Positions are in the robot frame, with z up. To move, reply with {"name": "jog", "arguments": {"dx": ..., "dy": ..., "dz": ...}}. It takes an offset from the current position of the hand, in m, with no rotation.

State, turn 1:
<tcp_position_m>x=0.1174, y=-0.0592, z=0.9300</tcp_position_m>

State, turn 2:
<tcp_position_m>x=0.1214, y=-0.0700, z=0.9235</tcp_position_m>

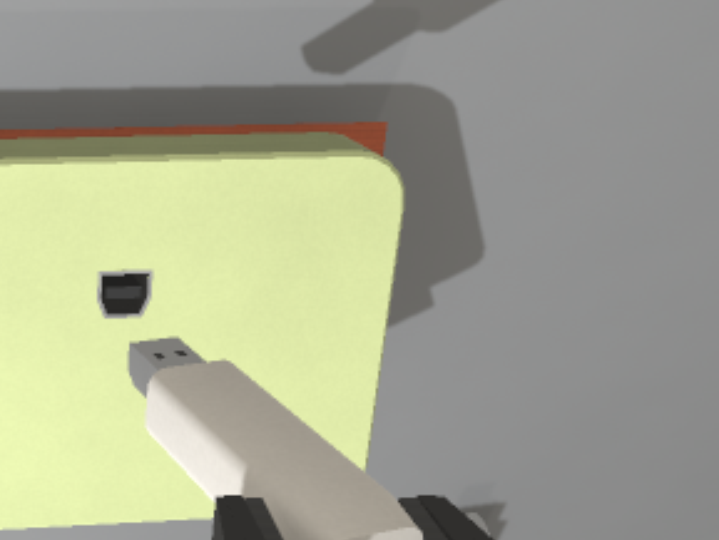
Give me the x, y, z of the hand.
x=0.1214, y=-0.0700, z=0.9235
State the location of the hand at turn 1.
x=0.1174, y=-0.0592, z=0.9300
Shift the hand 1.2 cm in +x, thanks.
{"name": "jog", "arguments": {"dx": 0.0120, "dy": 0.0000, "dz": 0.0000}}
